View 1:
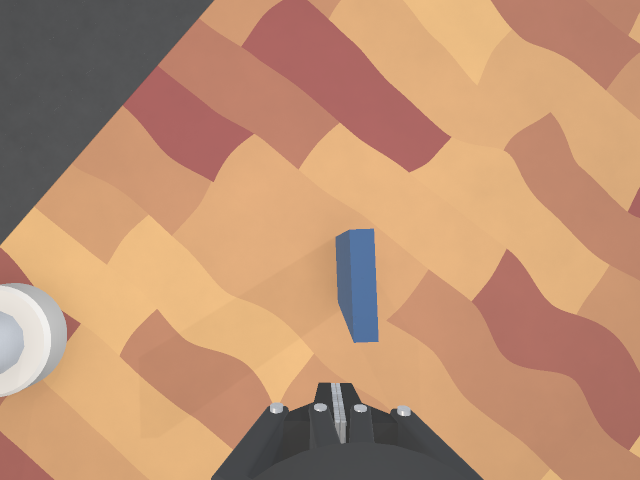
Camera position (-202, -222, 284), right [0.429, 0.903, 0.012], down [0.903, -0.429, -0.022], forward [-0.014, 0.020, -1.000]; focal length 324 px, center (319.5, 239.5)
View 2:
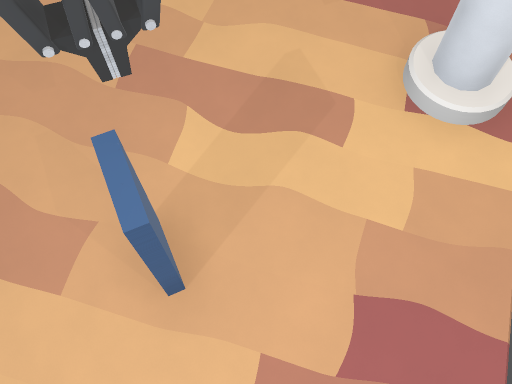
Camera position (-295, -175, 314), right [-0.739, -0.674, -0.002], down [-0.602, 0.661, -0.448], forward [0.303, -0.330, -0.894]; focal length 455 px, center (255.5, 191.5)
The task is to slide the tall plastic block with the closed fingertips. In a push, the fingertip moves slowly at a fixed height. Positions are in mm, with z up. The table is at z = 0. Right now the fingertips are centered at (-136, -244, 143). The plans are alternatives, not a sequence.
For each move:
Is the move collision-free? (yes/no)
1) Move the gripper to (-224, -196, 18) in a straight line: no
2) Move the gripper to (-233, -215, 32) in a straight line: no
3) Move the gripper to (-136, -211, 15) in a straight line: no
